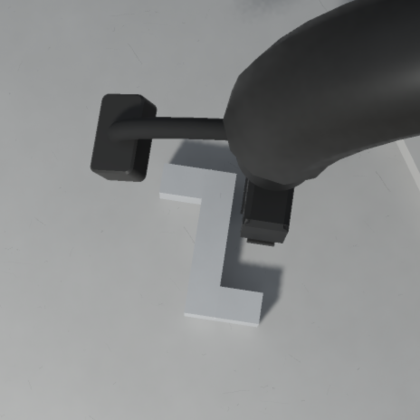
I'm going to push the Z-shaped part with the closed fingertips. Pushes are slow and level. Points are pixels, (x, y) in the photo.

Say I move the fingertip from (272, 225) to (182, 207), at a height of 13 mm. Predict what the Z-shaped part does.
It slides, and turns counterclockwise by about 35° (seen from above).

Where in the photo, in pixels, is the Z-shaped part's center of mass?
(210, 244)

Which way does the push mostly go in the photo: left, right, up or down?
left
